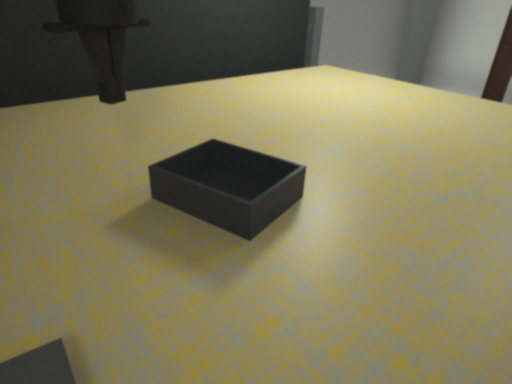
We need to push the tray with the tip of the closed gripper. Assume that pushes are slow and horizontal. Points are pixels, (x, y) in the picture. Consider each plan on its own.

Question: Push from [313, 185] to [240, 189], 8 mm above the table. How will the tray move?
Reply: It slides, and turns clockwise by about 15° (seen from above).

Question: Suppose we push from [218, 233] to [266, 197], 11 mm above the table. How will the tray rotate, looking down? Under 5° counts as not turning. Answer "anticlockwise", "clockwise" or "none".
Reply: anticlockwise

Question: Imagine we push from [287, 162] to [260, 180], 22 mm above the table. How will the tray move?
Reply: It slides, and turns clockwise by about 20° (seen from above).

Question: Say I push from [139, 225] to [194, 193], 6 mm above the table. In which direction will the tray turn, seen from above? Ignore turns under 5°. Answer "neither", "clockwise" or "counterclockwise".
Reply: clockwise

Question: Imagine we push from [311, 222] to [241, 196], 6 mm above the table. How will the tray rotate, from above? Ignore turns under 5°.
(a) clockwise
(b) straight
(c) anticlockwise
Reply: b

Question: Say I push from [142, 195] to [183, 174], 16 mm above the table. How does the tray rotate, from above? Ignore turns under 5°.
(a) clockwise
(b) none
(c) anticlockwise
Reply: a

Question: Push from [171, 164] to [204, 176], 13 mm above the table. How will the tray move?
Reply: It slides along with almost no turn.

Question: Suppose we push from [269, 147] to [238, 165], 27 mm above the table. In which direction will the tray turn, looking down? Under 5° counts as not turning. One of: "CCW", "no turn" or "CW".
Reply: no turn

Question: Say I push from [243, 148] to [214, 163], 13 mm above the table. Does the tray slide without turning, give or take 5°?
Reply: No

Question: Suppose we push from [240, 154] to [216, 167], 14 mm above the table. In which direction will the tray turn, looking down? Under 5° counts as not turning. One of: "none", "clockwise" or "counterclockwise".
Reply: counterclockwise
